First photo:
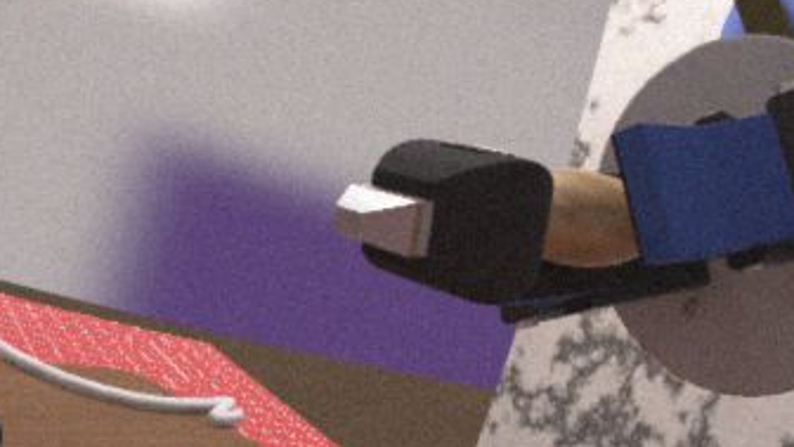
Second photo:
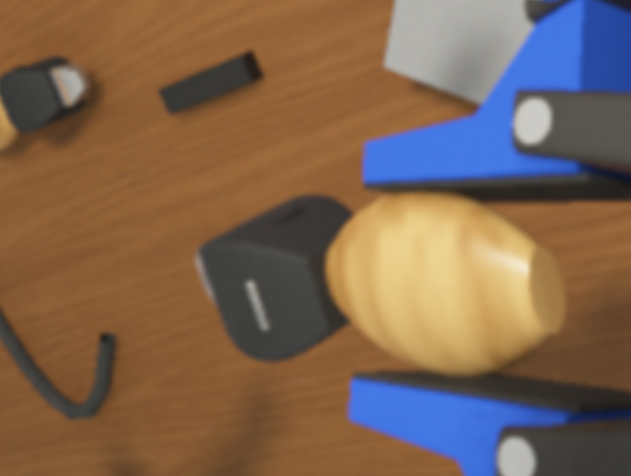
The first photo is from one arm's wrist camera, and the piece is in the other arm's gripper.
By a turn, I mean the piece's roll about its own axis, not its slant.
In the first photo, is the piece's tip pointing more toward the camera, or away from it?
Toward

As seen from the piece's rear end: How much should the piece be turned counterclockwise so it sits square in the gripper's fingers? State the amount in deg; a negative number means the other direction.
-27

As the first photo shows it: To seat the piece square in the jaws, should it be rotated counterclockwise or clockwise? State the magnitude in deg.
27° counterclockwise
